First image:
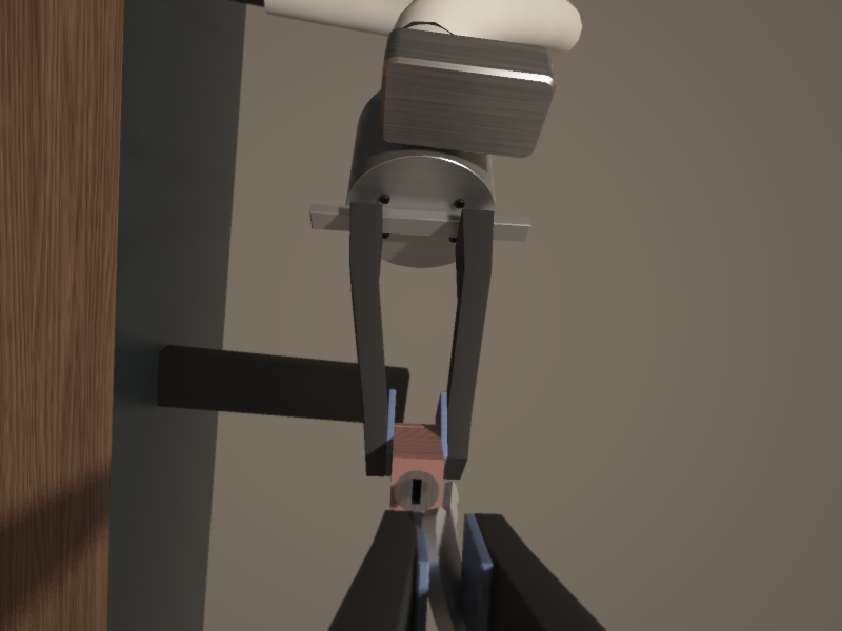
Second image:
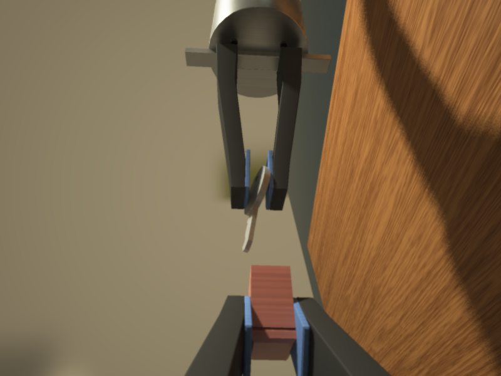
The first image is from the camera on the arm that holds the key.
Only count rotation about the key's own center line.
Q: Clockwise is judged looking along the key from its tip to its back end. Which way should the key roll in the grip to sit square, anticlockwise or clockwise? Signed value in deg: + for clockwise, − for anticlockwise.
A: -19
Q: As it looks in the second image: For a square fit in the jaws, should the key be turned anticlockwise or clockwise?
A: anticlockwise
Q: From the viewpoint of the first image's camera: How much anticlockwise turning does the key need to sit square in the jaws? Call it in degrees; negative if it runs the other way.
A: -19
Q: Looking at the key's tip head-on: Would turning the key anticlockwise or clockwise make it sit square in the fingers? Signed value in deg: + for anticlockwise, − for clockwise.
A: +19
